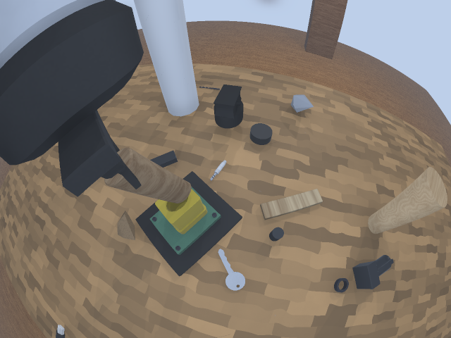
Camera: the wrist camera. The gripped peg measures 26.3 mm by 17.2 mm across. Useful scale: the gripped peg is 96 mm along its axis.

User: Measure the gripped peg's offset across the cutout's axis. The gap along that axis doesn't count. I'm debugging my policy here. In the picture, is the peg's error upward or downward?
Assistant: Upward
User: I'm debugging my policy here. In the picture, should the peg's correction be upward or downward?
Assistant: Downward
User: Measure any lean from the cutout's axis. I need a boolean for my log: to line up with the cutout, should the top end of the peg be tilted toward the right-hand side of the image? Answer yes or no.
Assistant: yes
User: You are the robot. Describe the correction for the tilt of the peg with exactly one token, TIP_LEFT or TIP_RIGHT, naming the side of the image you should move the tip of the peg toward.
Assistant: TIP_LEFT
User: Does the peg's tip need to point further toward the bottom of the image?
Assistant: Yes
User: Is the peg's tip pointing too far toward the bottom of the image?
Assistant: No
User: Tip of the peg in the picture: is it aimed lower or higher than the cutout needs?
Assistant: higher
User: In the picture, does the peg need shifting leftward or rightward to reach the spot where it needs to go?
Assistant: It needs shifting leftward.
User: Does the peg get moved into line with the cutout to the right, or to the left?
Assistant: left
